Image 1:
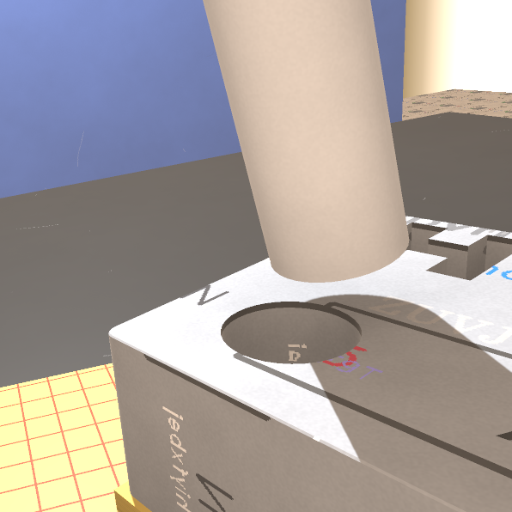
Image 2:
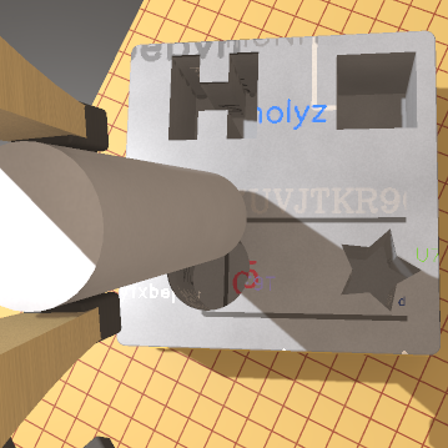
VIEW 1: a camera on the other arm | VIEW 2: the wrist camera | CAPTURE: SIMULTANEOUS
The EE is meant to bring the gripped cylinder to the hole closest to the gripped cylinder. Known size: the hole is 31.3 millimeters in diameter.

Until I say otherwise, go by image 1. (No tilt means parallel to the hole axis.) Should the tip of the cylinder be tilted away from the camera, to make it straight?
No
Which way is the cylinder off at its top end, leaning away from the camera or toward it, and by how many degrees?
Toward the camera, 6.4°
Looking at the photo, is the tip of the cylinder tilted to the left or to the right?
To the right.
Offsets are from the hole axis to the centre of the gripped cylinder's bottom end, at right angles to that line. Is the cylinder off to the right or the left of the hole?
It's off to the right.
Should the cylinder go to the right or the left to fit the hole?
It should go to the left.
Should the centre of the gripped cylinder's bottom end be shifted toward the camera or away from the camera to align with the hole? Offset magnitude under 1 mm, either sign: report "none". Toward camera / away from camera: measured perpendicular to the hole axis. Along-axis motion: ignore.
toward
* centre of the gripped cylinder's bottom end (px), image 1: [336, 248]
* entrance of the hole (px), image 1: [289, 329]
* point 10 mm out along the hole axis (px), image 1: [287, 290]
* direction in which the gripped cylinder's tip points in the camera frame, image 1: [0.32, 0.87, 0.37]
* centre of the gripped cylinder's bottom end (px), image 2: [203, 216]
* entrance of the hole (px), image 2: [207, 268]
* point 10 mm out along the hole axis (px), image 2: [201, 265]
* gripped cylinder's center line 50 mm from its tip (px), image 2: [149, 219]
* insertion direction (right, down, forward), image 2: [0.16, 0.14, 0.98]
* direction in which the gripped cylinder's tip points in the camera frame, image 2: [0.24, -0.06, 0.97]
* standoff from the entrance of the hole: 15.2 mm
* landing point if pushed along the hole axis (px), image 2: [212, 223]
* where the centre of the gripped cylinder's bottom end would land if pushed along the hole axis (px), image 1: [336, 307]
